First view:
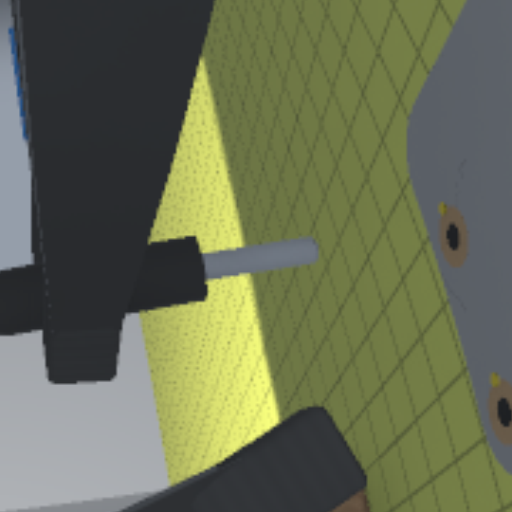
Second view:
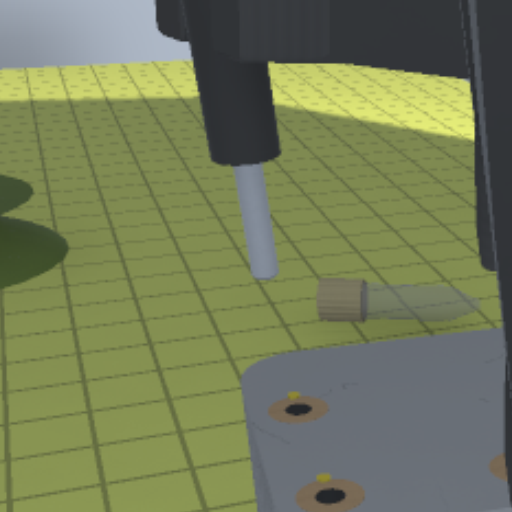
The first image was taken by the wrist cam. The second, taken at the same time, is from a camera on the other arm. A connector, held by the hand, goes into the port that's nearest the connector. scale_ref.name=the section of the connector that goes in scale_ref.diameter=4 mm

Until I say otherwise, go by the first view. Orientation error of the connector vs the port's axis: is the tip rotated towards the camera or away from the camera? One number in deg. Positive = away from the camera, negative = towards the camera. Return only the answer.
-2
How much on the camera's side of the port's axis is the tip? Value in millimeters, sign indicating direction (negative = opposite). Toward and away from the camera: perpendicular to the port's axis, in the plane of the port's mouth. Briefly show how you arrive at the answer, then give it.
The first view: tip at (316, 249), port at (453, 236)
The second view: tip at (266, 276), port at (298, 409)
Let g be the gap along the axis, d the offset away from the first view's camera, and s the offset downward in the first view
s ≈ 0.1 mm
In the first view it looks 20.7 mm out along the axis: 0.88 g + 0.47 d = 20.7
In the second view it looks -2.7 mm across the axis (right is positive): -0.94 d - 0.33 s = -2.7
Solving: g = 22.0 mm, d = 2.8 mm
Answer: -2.8
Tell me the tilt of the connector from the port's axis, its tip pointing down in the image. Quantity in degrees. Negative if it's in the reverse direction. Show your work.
Tip at (316, 249)
30 mm back along its center line: (118, 281)
If it were straight, that would be at (117, 271)
The difference has a component of 11.0 px down in the image
At about 6.92 px/mm, that's 11.0 / 6.92 = 1.6 mm
Its tail end leans asin(1.6 / 30) = 3° that way, so its tip points up in the image
Answer: -3
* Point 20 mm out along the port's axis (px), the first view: (334, 246)
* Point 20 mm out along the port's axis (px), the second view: (286, 290)
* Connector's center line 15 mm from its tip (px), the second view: (249, 176)
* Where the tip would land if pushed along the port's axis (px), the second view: (280, 408)
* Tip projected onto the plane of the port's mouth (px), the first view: (445, 238)
